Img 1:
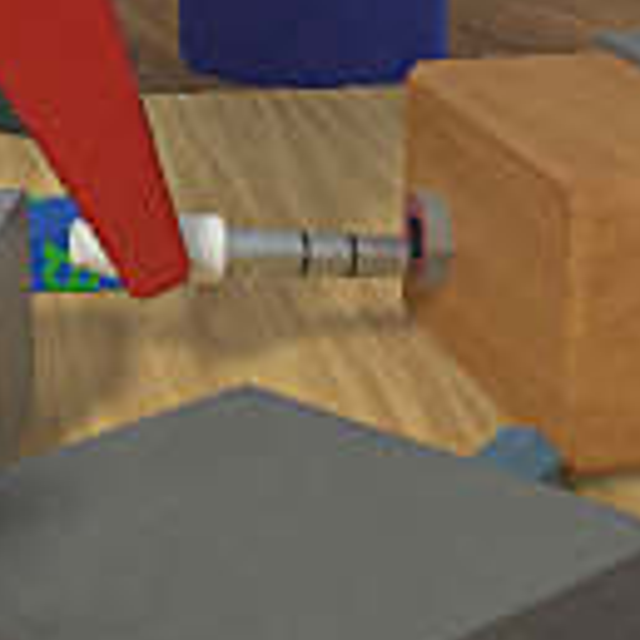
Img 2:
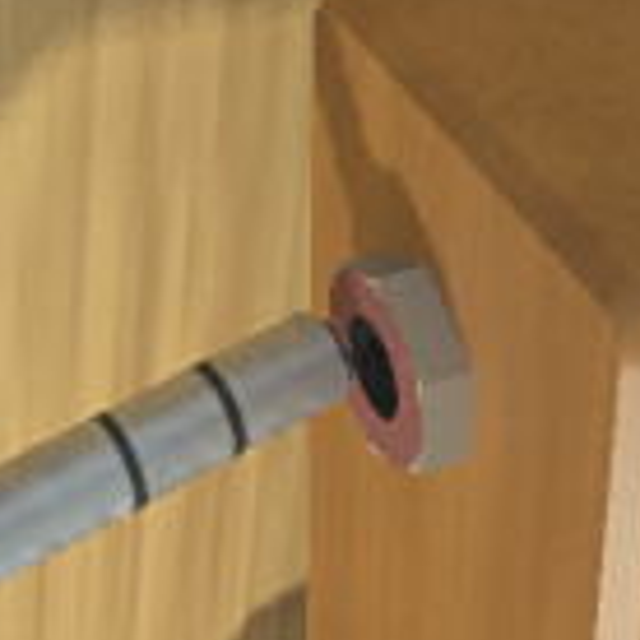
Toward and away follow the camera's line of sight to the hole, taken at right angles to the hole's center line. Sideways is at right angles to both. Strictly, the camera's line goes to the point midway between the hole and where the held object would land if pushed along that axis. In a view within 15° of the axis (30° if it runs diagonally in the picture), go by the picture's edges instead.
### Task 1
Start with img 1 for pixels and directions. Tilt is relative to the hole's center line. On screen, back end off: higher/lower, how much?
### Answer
Higher, 6°

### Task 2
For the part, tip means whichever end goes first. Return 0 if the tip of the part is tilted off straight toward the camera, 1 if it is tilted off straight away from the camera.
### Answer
1

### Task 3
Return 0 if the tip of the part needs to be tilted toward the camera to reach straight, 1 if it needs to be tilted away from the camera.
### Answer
0

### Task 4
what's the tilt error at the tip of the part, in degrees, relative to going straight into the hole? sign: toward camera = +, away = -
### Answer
-7°

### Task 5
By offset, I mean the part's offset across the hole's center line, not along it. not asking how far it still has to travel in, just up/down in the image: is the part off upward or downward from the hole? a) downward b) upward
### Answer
a

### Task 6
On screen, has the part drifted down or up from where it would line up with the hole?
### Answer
Down
